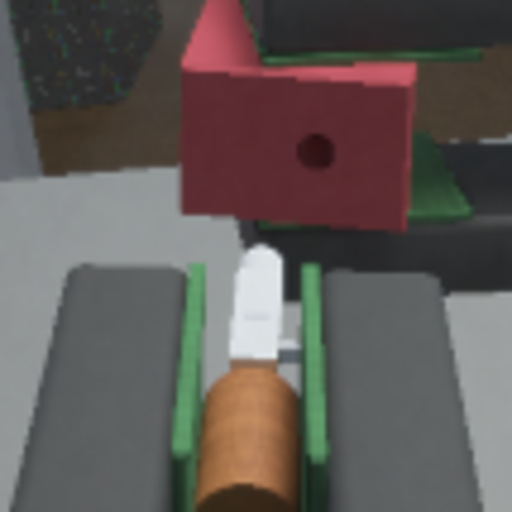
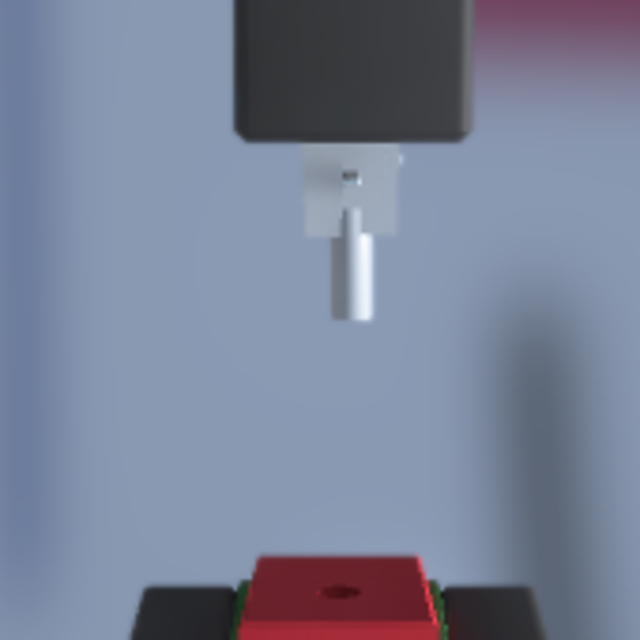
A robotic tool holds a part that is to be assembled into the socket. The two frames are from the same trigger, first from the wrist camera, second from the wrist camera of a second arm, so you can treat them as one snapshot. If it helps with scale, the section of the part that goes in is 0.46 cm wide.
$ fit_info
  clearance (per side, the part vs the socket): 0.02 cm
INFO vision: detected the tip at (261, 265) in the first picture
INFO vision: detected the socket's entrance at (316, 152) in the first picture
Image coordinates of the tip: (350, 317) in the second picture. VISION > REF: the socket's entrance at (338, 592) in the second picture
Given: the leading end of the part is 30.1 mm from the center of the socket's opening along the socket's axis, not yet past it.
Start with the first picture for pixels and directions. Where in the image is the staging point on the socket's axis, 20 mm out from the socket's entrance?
(301, 232)

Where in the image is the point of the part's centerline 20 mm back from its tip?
(254, 378)

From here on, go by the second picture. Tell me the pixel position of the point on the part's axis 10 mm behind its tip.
(350, 229)

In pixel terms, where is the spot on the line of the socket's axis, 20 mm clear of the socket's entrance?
(338, 411)

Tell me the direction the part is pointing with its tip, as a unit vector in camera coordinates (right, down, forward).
[0.00, 0.99, 0.10]

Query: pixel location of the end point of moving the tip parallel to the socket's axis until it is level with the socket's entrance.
(350, 583)

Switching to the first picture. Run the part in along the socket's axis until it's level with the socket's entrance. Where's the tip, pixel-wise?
(289, 139)

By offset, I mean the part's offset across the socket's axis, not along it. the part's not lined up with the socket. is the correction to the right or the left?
to the right

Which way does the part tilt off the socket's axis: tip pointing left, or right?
Left

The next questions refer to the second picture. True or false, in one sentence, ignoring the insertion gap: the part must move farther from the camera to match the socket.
False, it must not move farther from the camera.

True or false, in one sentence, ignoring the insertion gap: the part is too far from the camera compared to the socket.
True, it is too far from the camera.

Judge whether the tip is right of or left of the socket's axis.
Right
